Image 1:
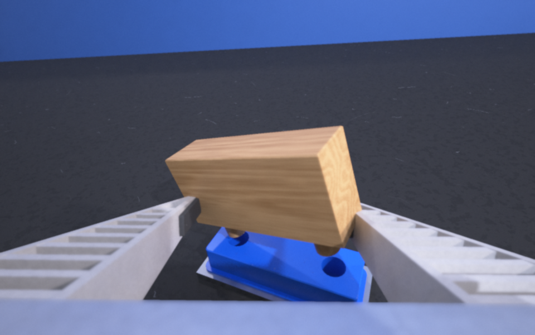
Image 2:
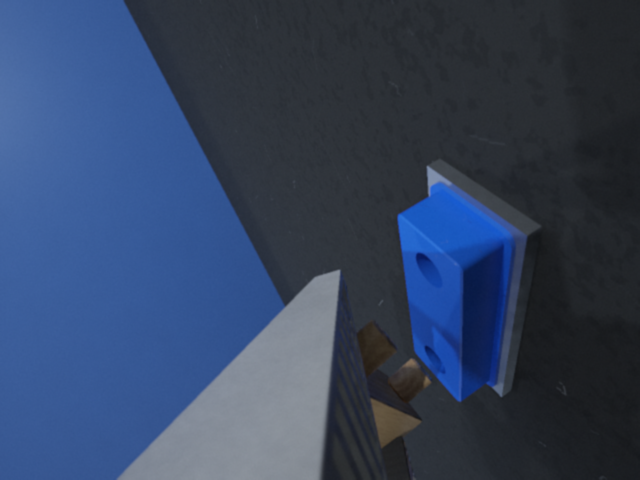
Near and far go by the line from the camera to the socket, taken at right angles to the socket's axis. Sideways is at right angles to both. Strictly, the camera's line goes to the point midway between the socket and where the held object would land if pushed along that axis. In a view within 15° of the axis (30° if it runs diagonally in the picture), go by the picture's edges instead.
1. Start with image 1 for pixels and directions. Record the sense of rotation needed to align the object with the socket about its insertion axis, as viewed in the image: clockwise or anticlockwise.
anticlockwise

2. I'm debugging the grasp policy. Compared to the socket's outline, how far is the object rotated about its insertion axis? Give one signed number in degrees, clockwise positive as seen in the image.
8°

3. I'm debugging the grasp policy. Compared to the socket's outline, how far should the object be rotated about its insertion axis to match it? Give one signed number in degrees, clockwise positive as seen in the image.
-8°

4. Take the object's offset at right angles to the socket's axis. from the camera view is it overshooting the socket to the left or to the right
to the left

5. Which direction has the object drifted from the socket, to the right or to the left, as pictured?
It has drifted to the left.

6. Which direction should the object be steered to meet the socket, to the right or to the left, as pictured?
It should be steered to the right.

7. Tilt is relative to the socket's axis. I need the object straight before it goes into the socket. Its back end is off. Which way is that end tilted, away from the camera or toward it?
Away from the camera.

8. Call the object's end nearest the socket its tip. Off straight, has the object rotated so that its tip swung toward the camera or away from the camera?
Toward the camera

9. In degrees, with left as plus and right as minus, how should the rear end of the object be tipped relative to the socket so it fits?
-15°

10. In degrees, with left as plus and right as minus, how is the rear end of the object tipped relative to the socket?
+15°

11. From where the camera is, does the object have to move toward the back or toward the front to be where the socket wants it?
back

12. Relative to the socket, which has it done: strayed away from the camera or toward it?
toward

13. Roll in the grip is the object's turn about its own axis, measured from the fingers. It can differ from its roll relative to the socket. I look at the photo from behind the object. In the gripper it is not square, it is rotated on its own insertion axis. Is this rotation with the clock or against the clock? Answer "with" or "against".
with

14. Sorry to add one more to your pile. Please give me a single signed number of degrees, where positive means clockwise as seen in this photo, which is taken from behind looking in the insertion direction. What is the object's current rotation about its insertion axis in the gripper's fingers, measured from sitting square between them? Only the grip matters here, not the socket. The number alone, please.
33

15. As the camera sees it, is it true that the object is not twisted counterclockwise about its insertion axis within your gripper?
Yes
